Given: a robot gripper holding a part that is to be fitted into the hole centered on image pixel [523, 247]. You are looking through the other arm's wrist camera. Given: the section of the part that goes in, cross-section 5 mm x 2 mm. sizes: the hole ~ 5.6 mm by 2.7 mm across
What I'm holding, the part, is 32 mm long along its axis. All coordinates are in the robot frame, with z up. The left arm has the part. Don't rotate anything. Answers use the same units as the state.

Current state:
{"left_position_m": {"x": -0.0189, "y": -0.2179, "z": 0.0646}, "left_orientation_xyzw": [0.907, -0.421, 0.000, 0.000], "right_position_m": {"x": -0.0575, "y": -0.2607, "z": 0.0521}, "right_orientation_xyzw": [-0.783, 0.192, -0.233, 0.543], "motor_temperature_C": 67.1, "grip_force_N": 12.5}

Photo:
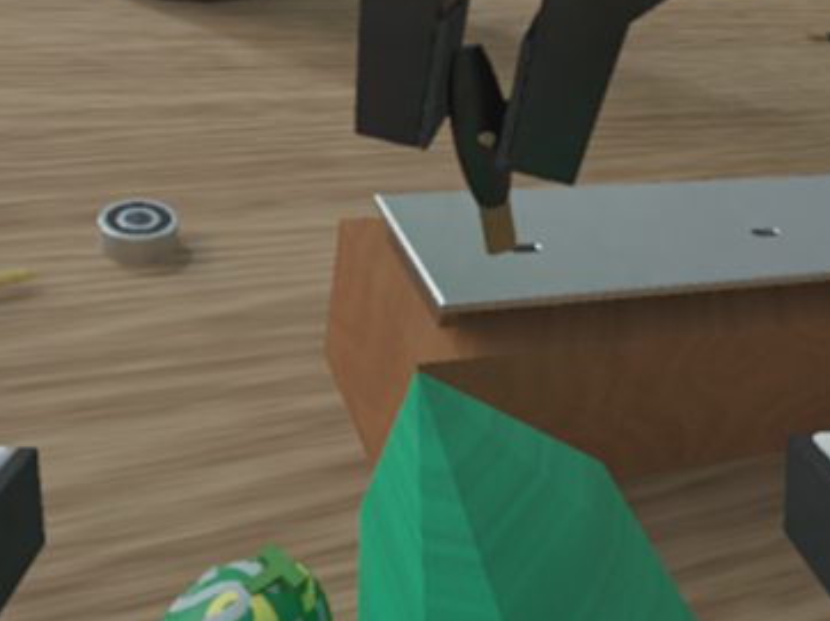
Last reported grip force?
12.5 N
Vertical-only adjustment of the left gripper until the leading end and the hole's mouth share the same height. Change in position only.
{"x": 0.0000, "y": 0.0000, "z": -0.0097}
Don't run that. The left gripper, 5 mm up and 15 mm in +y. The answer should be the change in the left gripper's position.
{"x": 0.0000, "y": 0.0150, "z": 0.0050}
